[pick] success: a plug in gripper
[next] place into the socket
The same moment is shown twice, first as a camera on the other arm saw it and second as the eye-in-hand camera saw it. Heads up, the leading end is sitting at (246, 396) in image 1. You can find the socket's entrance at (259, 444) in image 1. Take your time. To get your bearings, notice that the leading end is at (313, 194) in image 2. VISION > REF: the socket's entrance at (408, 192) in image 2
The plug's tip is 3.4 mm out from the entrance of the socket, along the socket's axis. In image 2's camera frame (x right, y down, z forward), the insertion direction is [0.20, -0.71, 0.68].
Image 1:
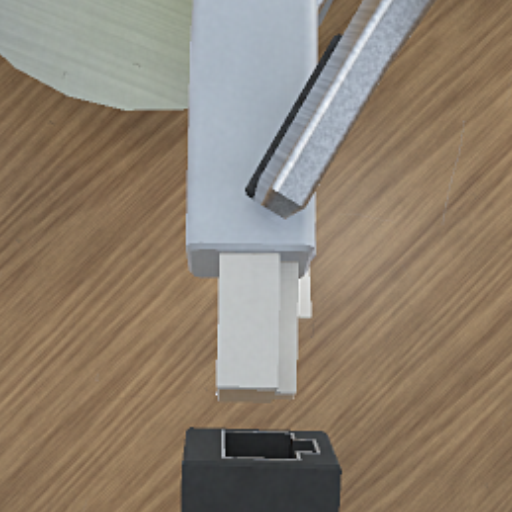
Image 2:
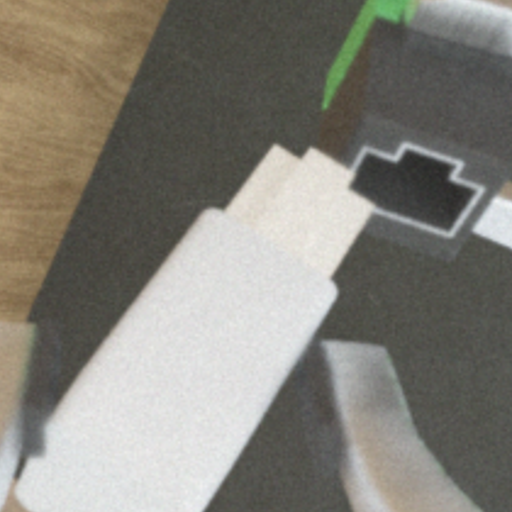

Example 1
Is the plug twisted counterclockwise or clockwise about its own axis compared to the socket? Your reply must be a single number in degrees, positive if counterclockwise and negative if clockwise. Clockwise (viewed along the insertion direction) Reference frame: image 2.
-1

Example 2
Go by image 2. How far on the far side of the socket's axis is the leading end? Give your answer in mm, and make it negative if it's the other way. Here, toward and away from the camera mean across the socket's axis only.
-1.6

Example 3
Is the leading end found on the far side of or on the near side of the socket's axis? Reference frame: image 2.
near side

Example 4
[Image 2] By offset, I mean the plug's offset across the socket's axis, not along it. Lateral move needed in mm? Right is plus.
9.5 mm

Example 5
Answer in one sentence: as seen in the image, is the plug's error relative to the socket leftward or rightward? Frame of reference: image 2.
Its error is leftward.

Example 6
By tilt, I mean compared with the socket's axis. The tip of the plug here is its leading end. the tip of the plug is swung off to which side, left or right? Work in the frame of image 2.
right

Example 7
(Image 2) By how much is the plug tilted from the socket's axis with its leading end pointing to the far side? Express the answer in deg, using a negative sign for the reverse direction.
5
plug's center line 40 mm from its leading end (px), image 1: (253, 49)
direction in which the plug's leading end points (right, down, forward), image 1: [-0.02, 1.00, -0.06]
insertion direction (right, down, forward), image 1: [-0.03, 0.97, 0.25]
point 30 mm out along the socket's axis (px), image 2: (388, 428)
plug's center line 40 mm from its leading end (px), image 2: (125, 468)
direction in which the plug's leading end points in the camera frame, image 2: [0.49, -0.58, 0.65]
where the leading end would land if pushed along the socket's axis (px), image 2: (316, 171)
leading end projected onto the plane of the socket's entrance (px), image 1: (245, 425)

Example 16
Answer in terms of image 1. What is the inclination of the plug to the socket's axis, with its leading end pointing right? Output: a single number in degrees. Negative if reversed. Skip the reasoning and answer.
1
